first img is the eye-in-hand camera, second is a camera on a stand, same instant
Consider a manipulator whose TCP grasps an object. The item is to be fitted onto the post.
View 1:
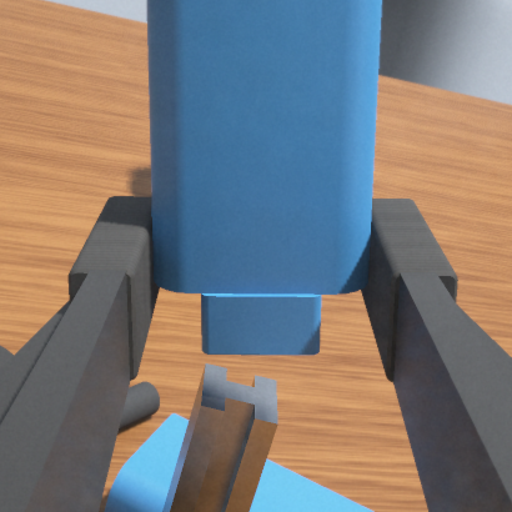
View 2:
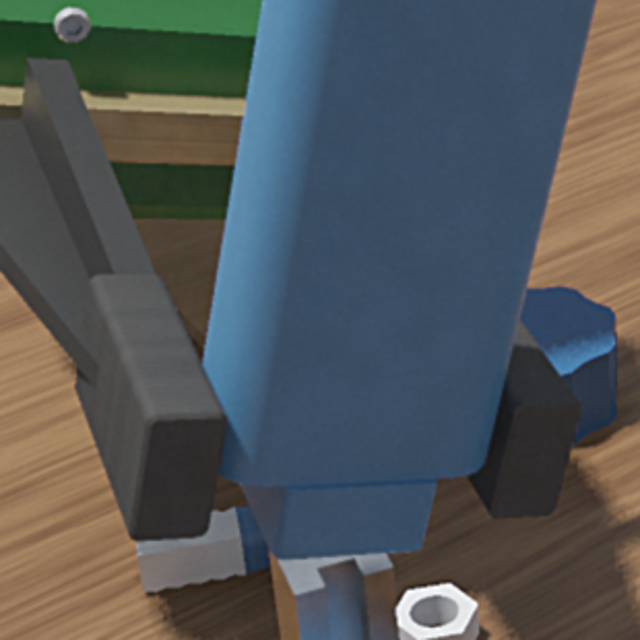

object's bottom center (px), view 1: x=260, y=328
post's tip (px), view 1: x=240, y=392
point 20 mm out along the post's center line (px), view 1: x=273, y=285
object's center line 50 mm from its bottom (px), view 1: x=263, y=27
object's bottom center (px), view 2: x=328, y=511
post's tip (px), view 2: x=329, y=551
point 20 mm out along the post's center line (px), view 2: x=314, y=422
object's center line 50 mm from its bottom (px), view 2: x=404, y=141
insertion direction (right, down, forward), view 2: [-0.01, 0.85, 0.52]
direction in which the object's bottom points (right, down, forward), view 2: [-0.25, 0.87, 0.43]
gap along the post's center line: 9.9 mm
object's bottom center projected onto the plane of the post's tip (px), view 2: x=335, y=574
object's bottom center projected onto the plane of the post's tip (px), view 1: x=244, y=378
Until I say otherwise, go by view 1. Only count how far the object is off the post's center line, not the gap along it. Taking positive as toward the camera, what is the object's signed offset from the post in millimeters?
-4.7 mm
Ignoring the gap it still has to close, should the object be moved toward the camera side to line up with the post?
Yes
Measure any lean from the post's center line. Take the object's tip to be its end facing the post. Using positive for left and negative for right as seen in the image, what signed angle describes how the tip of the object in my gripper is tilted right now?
-15°
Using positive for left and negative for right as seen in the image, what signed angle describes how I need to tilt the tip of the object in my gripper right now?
15°
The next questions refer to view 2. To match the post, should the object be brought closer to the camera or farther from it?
Farther
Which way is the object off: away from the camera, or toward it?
toward
